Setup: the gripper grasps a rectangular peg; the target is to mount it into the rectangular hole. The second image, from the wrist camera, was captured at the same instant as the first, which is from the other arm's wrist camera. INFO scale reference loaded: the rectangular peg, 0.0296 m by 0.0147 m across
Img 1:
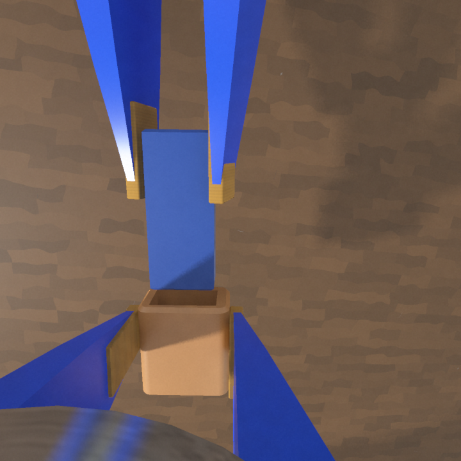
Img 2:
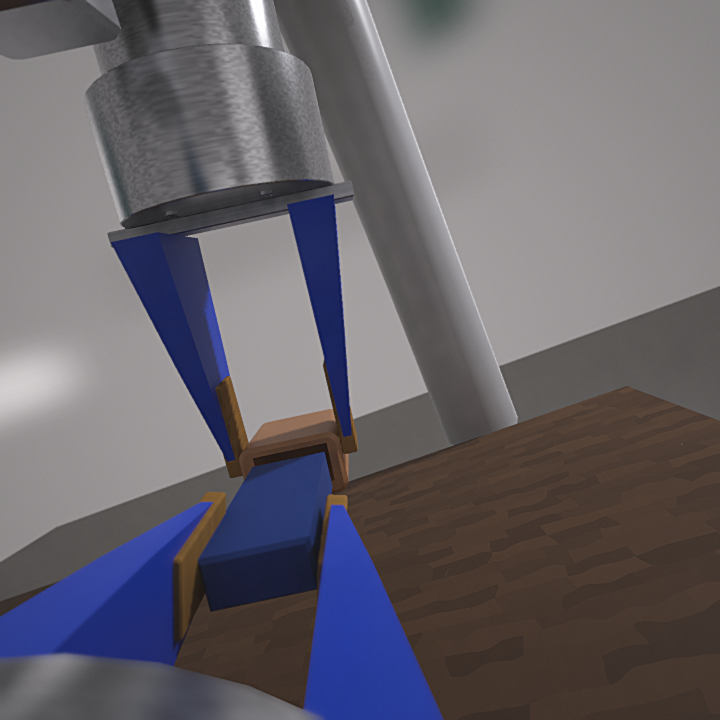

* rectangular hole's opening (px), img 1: (185,297)
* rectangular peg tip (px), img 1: (184,284)
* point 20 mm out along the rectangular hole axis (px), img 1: (184,258)
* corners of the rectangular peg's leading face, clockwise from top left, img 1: (159,279), (212,279), (211,290), (153,289)
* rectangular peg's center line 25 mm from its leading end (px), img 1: (183,235)
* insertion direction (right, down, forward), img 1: [-0.01, 0.97, 0.24]
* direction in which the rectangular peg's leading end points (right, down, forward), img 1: [-0.01, 0.97, 0.24]
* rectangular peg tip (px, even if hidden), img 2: (292,475)
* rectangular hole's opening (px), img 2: (294,469)
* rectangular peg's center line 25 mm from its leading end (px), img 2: (284,501)
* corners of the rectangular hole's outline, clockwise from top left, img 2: (252,458), (326,442), (334,480), (261,495)
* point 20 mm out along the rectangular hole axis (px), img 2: (287,487)
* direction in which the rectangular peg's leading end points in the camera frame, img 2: [-0.02, -0.12, 0.99]
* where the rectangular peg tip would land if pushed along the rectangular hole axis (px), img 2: (294,469)
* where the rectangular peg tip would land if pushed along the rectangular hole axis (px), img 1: (184,296)
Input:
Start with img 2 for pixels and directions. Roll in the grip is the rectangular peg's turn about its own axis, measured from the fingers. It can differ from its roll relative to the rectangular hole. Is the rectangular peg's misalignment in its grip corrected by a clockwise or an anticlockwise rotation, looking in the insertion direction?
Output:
Clockwise
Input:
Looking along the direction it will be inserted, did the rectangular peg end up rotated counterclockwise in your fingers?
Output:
Yes
